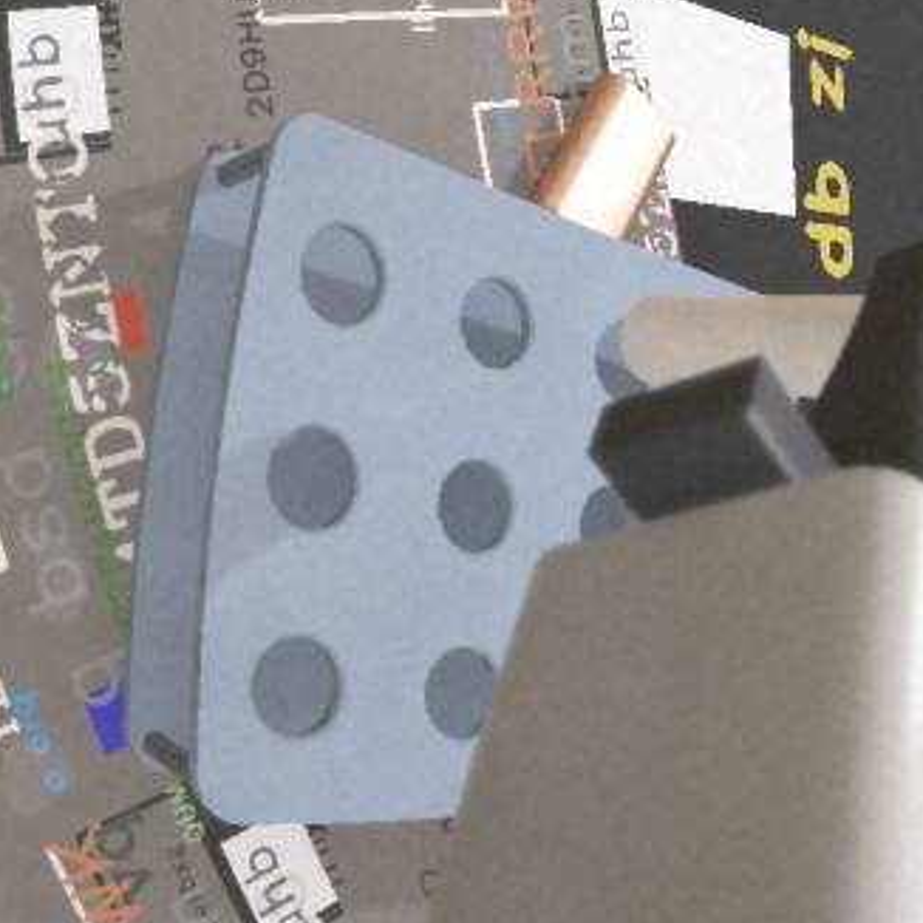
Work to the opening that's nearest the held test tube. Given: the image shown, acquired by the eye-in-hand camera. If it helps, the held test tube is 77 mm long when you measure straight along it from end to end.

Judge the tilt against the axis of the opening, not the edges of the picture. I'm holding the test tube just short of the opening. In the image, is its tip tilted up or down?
Up
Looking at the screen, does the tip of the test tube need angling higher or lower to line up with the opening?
Lower
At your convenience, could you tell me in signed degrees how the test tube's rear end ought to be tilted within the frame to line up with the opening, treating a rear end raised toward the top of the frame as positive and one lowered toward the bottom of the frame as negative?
+5°
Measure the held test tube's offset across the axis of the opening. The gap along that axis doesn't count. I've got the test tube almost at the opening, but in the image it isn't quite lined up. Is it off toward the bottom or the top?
bottom
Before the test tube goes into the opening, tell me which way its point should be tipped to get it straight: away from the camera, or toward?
Toward
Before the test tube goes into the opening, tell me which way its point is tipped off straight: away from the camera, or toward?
Away
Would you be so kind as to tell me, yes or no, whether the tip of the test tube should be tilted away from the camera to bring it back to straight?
No
